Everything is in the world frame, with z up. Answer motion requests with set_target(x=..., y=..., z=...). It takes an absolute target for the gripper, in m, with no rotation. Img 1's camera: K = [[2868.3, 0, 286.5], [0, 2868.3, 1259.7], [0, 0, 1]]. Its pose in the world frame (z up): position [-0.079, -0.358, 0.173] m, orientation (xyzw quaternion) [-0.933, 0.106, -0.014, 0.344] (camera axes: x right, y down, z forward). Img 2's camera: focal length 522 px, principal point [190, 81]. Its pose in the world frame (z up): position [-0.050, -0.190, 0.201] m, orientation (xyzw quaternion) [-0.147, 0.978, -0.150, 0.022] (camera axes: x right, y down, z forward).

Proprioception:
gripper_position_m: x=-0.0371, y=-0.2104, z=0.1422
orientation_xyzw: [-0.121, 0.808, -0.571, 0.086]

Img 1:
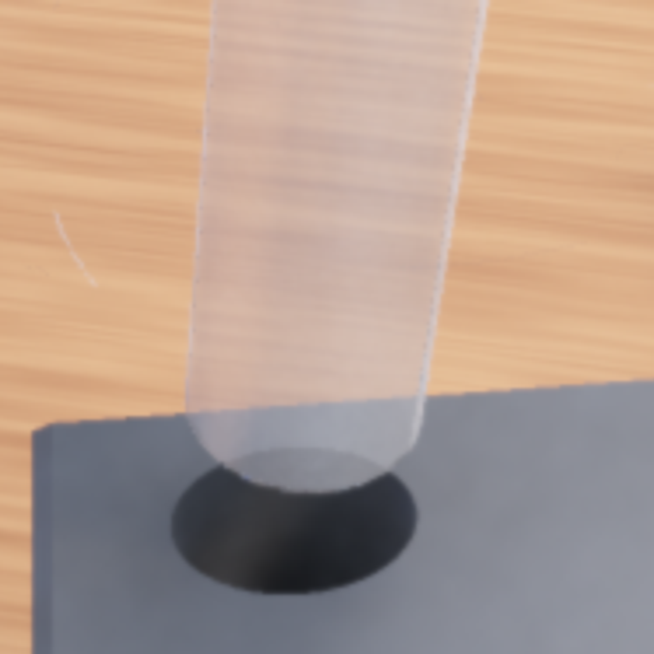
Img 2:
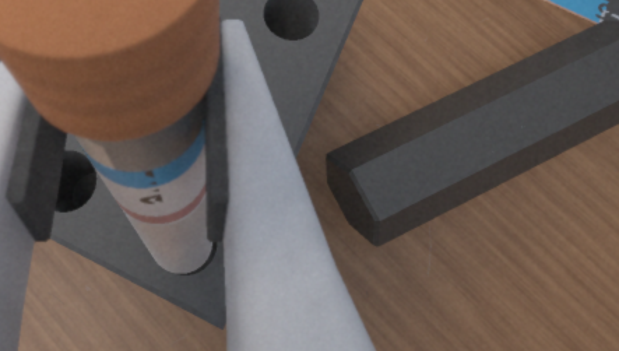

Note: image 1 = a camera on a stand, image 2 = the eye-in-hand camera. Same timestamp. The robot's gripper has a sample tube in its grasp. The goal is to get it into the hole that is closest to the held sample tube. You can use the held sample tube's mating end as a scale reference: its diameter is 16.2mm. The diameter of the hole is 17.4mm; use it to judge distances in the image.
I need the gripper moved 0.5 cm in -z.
set_target(x=-0.0371, y=-0.2104, z=0.1372)

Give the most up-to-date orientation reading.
[-0.121, 0.808, -0.571, 0.086]

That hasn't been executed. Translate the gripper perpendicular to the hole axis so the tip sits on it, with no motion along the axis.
set_target(x=-0.0381, y=-0.2107, z=0.1422)
